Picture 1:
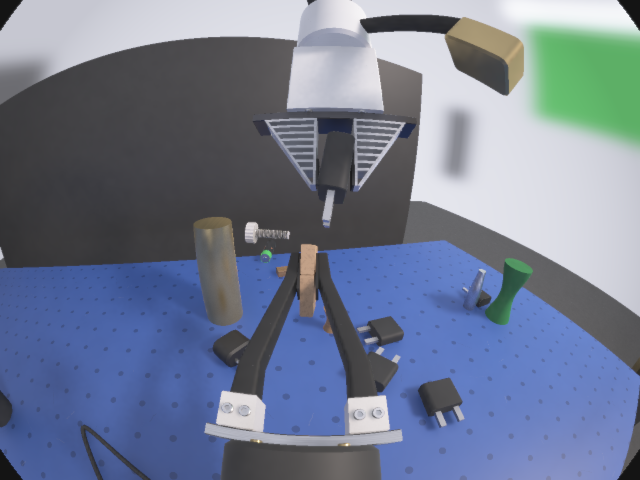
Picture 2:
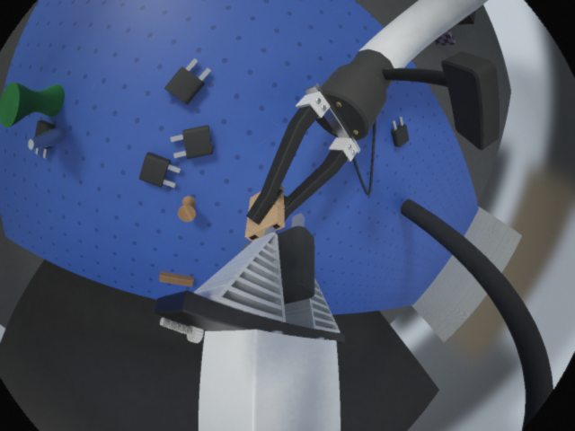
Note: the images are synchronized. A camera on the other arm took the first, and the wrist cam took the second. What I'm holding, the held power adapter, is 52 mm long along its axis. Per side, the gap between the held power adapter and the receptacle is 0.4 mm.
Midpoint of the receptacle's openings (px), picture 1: [310, 245]
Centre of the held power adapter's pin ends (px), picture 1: [325, 224]
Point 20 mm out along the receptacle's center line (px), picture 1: [311, 217]
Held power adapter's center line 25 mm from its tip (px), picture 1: [333, 185]
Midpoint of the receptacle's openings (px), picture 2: [264, 232]
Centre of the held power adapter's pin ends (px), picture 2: [284, 223]
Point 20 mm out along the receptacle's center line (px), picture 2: [262, 254]
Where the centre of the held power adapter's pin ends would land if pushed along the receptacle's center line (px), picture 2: [283, 209]
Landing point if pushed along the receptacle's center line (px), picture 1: [325, 244]
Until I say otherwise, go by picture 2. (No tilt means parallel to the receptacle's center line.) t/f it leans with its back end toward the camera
true
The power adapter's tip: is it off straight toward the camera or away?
Away, by 6°.
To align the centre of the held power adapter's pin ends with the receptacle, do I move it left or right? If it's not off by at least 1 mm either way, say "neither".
Left
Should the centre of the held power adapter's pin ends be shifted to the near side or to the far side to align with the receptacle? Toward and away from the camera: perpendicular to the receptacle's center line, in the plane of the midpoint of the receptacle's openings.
Far side
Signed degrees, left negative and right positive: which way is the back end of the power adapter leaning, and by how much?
-7°
